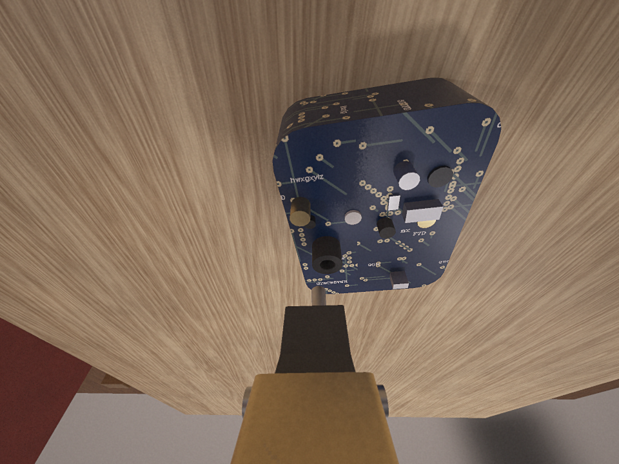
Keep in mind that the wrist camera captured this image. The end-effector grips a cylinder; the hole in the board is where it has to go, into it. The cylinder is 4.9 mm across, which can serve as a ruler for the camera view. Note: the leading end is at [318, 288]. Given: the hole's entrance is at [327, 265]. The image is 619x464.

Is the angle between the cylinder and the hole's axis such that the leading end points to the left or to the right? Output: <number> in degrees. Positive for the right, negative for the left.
-0.5

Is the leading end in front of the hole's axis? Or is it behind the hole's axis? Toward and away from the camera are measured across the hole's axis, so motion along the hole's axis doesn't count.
Behind

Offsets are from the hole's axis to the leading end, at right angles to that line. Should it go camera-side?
Yes.
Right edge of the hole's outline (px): [334, 264]
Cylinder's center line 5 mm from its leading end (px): [318, 300]
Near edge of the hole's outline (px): [327, 260]
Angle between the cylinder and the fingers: 0.0°
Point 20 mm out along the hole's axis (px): [330, 318]
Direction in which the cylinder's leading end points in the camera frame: [0.00, -0.66, 0.75]
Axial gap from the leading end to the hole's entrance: 6.6 mm
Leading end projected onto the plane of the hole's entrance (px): [318, 273]
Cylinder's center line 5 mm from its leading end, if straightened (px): [318, 301]
